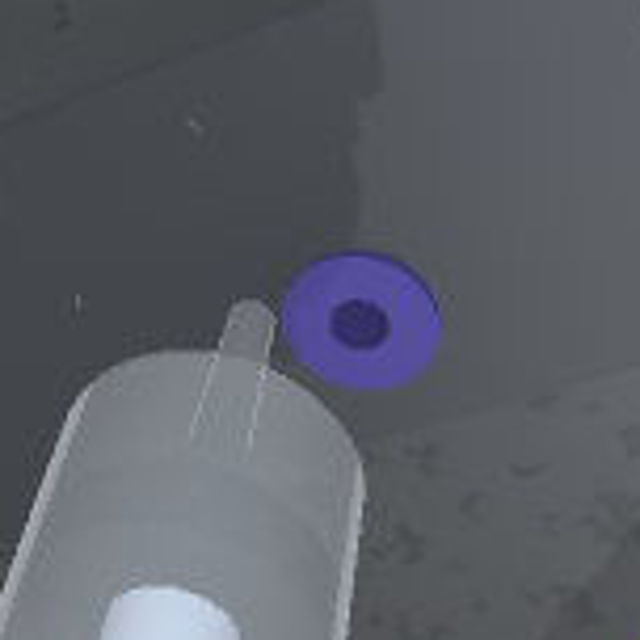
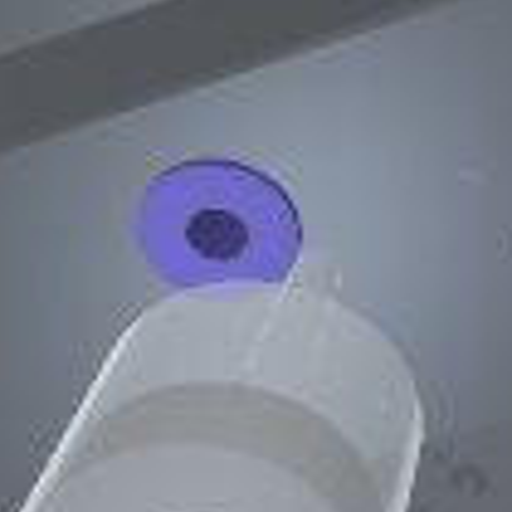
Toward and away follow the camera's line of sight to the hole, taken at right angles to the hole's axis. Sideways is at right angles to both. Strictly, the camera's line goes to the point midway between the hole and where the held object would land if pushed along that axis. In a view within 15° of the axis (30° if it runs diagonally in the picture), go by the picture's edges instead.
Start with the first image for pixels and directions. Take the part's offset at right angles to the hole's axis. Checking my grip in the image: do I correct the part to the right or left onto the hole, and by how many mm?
Right, 9 mm

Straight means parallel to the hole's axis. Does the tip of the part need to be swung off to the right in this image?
Yes.

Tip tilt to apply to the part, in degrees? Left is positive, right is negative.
-2°

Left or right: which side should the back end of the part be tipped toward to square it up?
Left

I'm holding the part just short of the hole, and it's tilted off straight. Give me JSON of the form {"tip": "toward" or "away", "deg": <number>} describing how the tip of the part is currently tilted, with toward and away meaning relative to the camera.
{"tip": "toward", "deg": 2}

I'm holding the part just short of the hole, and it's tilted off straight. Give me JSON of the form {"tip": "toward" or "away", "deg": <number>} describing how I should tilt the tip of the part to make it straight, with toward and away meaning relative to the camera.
{"tip": "away", "deg": 2}

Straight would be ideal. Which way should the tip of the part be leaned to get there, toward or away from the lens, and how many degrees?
Away from the lens, 2°
